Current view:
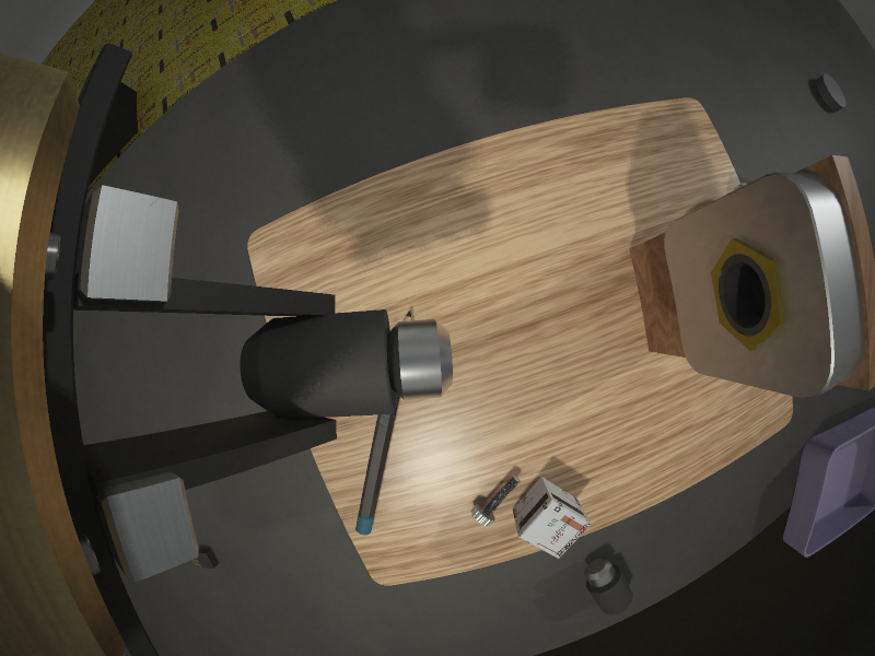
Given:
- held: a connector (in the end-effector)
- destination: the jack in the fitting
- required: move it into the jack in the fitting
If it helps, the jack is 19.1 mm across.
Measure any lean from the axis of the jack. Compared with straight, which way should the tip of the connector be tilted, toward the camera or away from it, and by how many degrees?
Toward the camera, 9°
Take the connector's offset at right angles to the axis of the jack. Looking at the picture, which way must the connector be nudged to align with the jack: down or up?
Down
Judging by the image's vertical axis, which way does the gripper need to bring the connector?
Down
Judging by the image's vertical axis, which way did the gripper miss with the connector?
Up
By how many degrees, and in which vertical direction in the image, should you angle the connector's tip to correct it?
7° up
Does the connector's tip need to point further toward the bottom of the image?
No
